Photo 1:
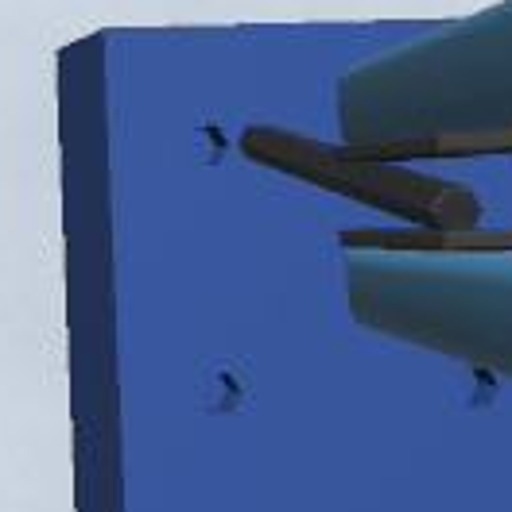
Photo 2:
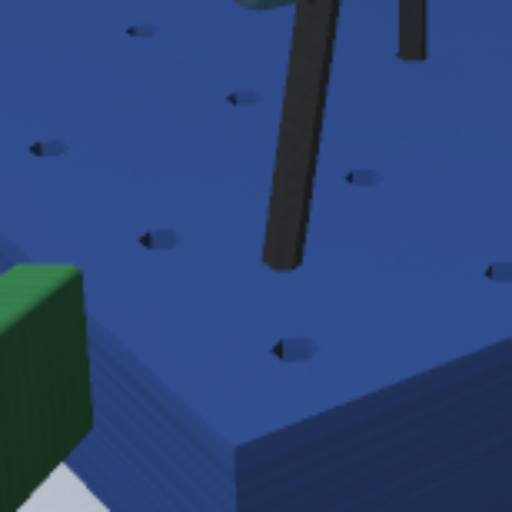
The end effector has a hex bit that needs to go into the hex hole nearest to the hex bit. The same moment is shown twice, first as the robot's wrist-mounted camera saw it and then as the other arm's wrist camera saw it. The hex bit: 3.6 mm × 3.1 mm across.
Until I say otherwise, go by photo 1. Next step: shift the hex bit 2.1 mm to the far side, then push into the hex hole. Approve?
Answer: Not yet. That move goes the wrong way. Swing the hex bit's rear end 9 deg toward the top of the picture, pivoting on its tip. Shift the hex bit 2.1 mm to the near side. Then push it straight in.
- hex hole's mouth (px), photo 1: x=207, y=145
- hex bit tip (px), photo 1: x=255, y=141
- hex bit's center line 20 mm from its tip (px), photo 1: x=336, y=169
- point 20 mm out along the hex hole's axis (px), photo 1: x=278, y=136
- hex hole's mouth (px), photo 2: x=295, y=349
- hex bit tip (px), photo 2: x=281, y=264
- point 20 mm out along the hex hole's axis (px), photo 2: x=292, y=153
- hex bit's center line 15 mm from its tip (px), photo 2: x=303, y=109
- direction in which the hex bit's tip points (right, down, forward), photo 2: [-0.20, 0.92, 0.35]
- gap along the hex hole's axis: 8.1 mm
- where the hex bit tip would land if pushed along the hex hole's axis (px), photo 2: x=283, y=339
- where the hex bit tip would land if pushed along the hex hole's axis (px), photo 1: x=228, y=144
